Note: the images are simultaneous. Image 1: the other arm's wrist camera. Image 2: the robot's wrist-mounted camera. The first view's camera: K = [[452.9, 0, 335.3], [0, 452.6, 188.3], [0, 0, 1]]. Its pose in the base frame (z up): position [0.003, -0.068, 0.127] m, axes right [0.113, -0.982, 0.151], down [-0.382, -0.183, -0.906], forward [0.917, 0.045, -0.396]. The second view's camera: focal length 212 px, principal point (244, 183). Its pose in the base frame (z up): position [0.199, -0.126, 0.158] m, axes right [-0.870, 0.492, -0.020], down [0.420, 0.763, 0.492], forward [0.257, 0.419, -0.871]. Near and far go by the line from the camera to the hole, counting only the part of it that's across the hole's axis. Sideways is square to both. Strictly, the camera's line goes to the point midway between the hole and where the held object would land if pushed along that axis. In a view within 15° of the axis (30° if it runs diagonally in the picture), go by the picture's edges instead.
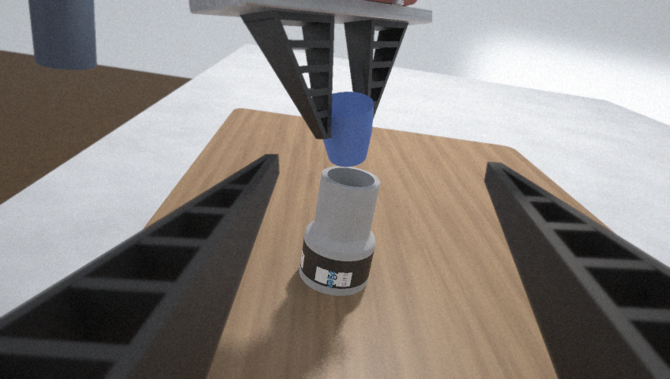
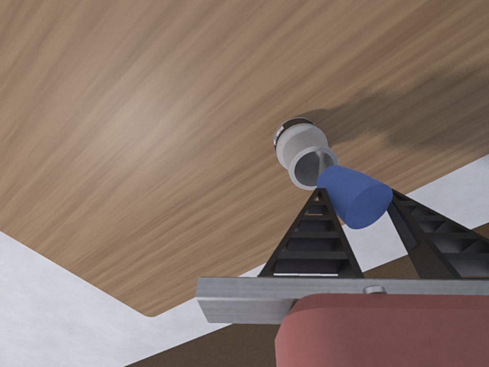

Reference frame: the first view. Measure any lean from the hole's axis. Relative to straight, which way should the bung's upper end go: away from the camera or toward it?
Its upper end should go away from the camera.

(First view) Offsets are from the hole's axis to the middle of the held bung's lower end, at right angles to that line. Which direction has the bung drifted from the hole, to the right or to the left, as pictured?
It has drifted to the left.

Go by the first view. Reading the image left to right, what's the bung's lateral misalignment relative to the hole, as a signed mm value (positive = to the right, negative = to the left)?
-3.2 mm

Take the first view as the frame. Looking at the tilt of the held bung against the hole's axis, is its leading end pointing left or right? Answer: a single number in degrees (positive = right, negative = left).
+10

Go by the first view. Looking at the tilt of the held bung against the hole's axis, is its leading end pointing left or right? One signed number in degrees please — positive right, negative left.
+10

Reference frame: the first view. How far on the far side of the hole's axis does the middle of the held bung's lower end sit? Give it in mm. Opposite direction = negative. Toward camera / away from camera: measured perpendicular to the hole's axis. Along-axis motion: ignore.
-4.7
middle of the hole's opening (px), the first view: (351, 176)
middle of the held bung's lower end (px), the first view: (347, 155)
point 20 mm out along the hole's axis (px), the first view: (358, 134)
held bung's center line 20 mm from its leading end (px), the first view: (345, 114)
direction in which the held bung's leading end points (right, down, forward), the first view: [0.05, 0.79, 0.61]
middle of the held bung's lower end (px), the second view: (331, 179)
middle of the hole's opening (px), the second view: (314, 169)
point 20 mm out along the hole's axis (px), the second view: (325, 188)
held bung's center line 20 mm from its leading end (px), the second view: (360, 201)
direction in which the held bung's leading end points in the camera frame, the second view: [-0.29, -0.48, 0.83]
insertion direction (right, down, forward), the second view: [0.02, -0.49, 0.87]
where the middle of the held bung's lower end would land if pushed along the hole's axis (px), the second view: (324, 170)
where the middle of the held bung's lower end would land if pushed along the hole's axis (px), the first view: (343, 179)

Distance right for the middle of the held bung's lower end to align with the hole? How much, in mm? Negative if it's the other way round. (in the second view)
-4.3
